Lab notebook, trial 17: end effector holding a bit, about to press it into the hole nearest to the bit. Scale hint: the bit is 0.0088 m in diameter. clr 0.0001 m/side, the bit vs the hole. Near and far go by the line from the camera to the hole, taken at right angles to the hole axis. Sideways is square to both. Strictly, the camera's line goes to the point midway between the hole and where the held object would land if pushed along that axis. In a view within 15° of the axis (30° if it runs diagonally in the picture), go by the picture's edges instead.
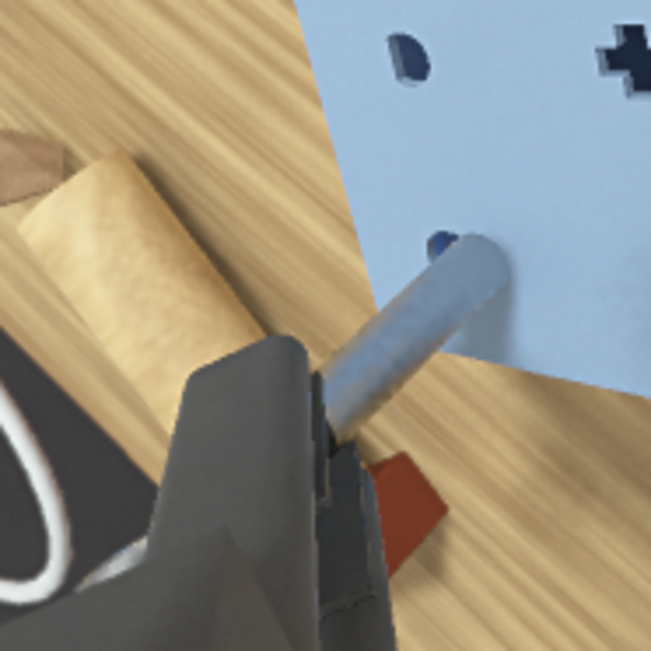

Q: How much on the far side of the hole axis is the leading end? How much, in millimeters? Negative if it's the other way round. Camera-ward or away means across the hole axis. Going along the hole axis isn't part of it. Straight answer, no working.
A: -5.6
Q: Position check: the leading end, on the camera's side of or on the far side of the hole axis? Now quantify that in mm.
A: camera's side, 5.6 mm
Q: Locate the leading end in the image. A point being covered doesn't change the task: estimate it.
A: (484, 258)
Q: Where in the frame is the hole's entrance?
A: (453, 259)
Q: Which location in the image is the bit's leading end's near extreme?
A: (498, 245)
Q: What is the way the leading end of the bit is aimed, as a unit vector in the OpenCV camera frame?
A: [0.64, -0.43, 0.64]
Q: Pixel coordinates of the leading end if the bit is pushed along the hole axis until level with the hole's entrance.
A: (487, 255)
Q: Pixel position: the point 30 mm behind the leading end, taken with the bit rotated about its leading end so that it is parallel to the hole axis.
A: (355, 378)
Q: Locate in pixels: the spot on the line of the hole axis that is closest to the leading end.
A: (450, 261)
